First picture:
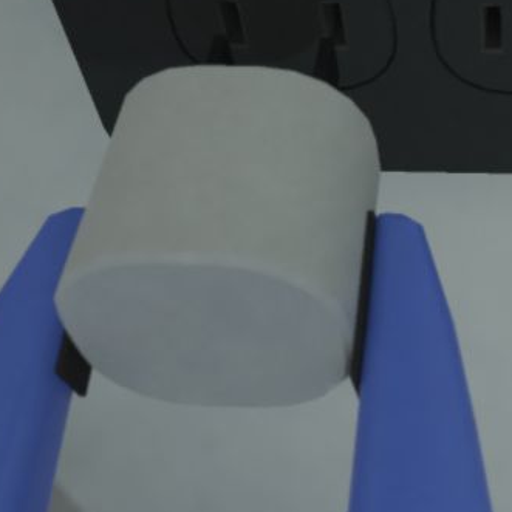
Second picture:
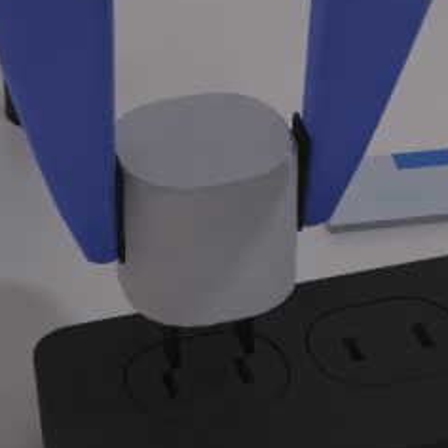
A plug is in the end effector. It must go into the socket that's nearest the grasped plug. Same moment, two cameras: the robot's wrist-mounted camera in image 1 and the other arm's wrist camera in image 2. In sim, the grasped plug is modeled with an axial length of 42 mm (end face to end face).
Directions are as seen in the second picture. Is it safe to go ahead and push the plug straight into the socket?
Yes. It's lined up and straight, so slide it straight in.
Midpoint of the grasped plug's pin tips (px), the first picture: (278, 53)
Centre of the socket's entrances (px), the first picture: (283, 25)
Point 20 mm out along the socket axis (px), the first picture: (254, 143)
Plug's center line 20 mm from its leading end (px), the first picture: (248, 177)
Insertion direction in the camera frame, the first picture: [0.01, -0.76, 0.64]
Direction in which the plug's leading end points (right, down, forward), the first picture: [0.01, -0.76, 0.64]
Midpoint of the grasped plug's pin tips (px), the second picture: (208, 351)
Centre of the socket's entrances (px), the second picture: (207, 375)
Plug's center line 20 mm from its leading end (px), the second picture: (205, 254)
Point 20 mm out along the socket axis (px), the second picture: (204, 280)
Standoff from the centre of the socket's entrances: 5 mm
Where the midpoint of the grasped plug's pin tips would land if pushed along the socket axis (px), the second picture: (208, 374)
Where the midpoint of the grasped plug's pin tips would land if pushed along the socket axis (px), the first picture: (285, 25)
